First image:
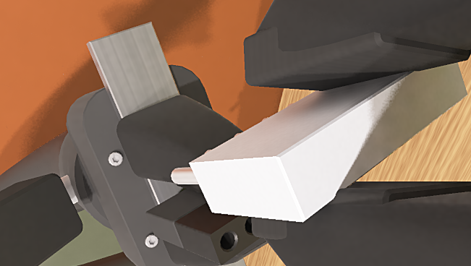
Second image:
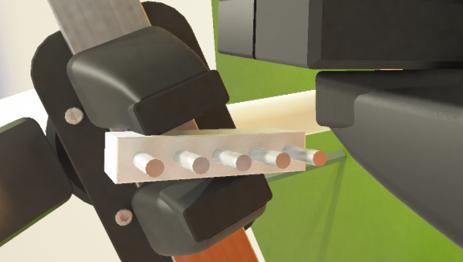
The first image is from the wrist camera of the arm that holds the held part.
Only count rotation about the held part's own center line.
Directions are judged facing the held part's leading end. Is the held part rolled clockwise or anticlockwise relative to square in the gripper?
Clockwise
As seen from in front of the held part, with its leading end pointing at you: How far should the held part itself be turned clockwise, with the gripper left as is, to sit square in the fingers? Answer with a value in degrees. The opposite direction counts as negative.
-25
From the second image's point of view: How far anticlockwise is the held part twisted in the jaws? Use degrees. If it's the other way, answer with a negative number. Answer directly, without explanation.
-25
